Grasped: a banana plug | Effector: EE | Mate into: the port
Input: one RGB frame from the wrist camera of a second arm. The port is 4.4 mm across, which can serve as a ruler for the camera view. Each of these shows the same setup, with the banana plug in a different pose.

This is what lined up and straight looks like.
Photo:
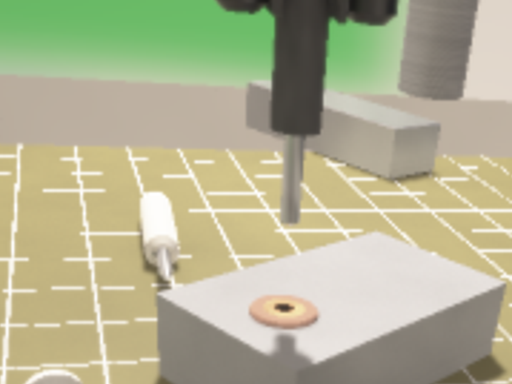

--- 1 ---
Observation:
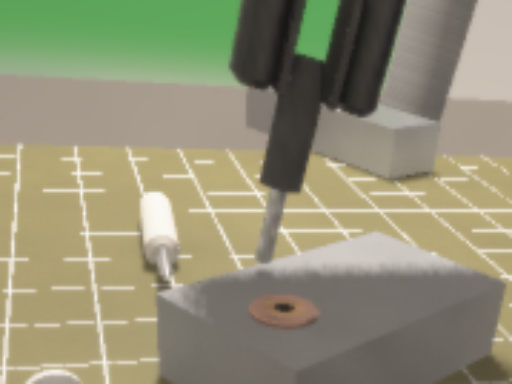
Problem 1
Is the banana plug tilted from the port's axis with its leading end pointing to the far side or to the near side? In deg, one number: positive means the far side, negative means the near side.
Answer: -4

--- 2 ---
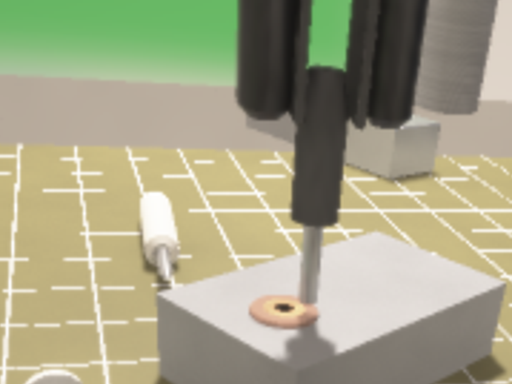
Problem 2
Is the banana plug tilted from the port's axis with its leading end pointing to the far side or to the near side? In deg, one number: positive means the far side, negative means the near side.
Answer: 0
